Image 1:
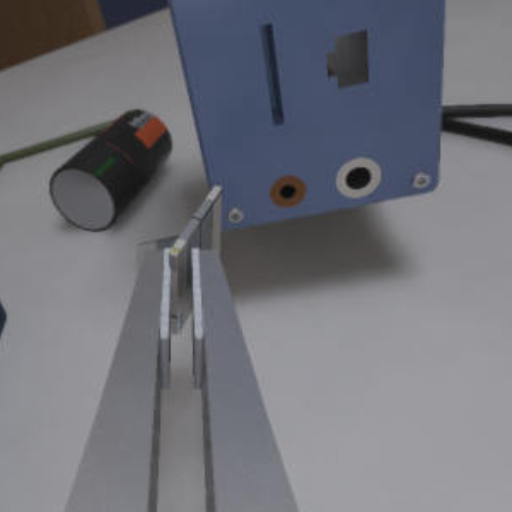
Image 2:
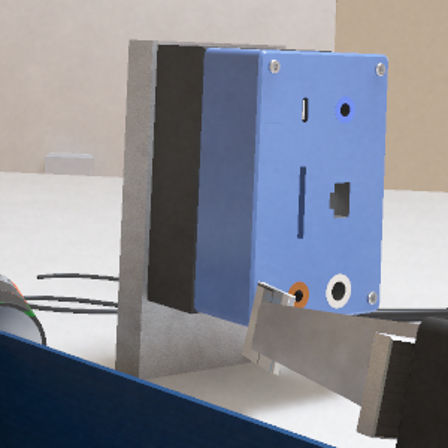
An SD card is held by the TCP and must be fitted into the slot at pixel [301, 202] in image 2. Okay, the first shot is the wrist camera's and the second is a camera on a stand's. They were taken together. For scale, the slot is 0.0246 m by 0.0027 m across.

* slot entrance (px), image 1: (272, 77)
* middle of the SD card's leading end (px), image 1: (217, 223)
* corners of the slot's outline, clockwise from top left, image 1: (259, 25), (271, 23), (284, 124), (273, 126)
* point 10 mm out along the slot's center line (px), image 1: (279, 89)
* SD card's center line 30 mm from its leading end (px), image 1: (176, 291)
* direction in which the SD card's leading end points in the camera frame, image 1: [0.37, -0.49, 0.79]
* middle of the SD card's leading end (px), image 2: (252, 318)
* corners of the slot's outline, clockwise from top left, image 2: (300, 166), (306, 166), (303, 238), (297, 239)
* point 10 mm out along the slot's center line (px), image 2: (321, 206)
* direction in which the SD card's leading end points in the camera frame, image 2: [-0.32, 0.07, 0.95]
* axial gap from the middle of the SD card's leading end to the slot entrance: 0.9 mm
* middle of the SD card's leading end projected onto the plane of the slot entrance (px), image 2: (251, 317)
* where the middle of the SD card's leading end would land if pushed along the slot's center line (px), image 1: (217, 222)
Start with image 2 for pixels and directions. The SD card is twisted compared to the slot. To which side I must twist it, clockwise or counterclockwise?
Counterclockwise
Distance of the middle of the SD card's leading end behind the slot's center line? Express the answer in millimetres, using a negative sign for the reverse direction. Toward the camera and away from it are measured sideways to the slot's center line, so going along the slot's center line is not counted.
-10.7
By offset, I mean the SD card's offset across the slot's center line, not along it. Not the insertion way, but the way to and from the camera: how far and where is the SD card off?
10.7 mm too close to the camera
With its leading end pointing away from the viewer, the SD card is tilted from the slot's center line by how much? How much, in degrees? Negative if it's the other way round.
+22
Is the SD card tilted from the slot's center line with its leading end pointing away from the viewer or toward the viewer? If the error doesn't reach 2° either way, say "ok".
away
